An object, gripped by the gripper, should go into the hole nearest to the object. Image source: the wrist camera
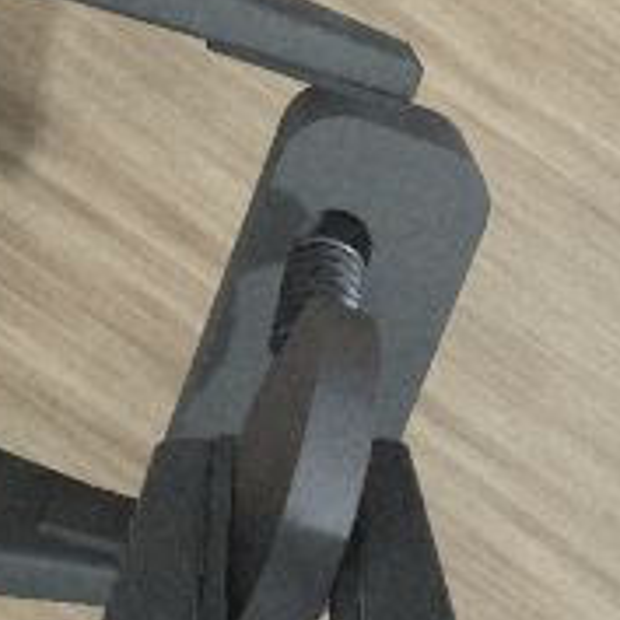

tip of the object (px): [327, 258]
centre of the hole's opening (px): [332, 247]
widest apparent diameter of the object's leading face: 77 px
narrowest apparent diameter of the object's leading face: 44 px
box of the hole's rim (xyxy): [291, 209, 372, 285]
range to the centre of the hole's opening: 13.3 cm
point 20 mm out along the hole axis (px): [339, 331]
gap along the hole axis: 7 mm
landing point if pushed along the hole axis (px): [325, 231]
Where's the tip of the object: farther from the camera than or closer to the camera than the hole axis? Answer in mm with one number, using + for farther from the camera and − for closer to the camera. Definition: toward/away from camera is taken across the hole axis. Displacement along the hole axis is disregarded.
-2
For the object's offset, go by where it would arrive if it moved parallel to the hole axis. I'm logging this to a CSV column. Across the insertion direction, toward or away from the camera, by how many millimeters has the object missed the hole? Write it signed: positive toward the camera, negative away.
2
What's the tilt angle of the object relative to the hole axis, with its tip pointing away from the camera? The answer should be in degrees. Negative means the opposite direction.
-28
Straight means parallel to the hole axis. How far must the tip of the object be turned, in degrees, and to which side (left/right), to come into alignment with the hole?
14 degrees, left
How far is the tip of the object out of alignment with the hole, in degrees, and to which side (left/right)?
14 degrees, right
